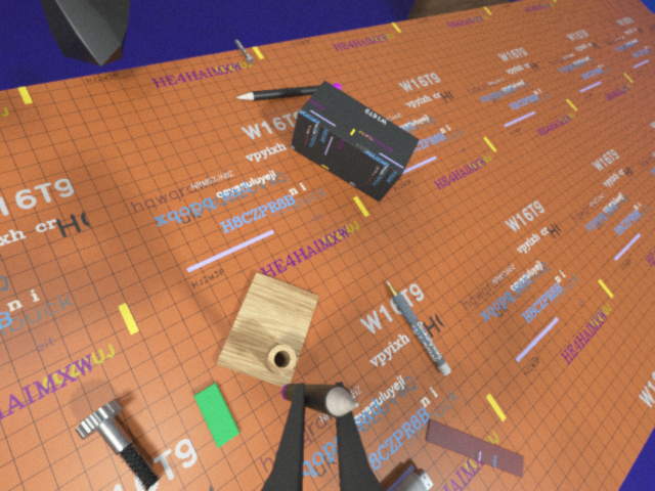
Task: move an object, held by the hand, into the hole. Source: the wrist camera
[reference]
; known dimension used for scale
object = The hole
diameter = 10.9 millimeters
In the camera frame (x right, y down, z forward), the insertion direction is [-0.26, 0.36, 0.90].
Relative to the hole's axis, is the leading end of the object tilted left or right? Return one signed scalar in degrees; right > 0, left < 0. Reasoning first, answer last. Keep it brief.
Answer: Leading end at [288, 391]
50 mm back along its center line: [304, 394]
If it were straight, that would be at [304, 399]
The difference has a component of 0.3 px right
At about 2.12 px/mm, that's 0.3 / 2.12 = 0.1 mm
Its rear end leans asin(0.1 / 50) = 0° that way
So: 0
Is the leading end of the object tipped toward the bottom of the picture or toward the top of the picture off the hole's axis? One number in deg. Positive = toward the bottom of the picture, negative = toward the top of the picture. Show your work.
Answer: Leading end at [288, 391]
50 mm back along its center line: [304, 394]
If it were straight, that would be at [304, 399]
The difference has a component of 4.7 px toward the top of the picture
At about 2.4 px/mm, that's 4.7 / 2.4 = 2.0 mm
Its rear end leans asin(2.0 / 50) = 2° that way, so its leading end points toward the bottom of the picture
So: 2
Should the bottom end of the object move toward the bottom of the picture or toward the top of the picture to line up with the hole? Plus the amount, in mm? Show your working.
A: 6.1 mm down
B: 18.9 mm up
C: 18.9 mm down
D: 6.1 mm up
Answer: Leading end at [288, 391], hole at [282, 359]
Gap along the axis ≈ 9.1 mm
Pushed straight in, it lands at [286, 390]
Its miss has a component of 31.7 px toward the bottom of the picture
Scale that way ≈ 1.68 px/mm
Offset = 31.7 / 1.68 = 18.9 mm
So: B
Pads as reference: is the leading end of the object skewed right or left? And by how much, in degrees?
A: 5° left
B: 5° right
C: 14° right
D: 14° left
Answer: D
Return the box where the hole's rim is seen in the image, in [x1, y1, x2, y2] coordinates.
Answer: [273, 350, 290, 367]
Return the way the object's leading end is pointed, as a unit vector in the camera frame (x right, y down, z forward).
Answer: [-0.26, 0.39, 0.88]
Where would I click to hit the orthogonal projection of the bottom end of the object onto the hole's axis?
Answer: [284, 358]
